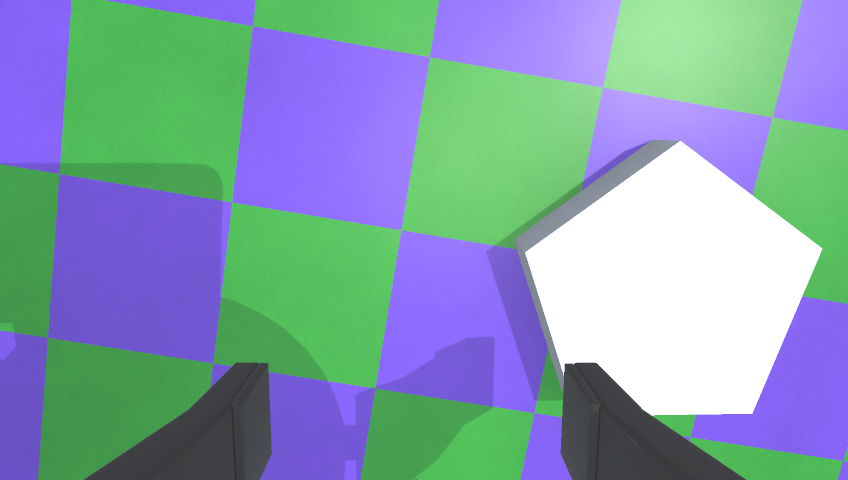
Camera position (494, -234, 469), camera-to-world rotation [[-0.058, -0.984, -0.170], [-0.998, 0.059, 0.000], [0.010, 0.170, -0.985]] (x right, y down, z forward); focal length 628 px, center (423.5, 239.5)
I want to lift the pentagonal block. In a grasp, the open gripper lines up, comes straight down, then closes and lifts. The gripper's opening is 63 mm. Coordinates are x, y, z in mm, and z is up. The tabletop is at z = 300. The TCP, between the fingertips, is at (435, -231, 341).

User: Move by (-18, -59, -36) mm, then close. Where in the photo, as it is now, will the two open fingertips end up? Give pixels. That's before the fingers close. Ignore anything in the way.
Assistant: (520, 399) and (747, 400)

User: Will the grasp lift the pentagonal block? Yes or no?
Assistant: Yes

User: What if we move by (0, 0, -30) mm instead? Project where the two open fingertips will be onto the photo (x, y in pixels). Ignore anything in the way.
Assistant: (298, 358) and (537, 358)

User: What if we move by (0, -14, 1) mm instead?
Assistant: (333, 406) and (626, 406)
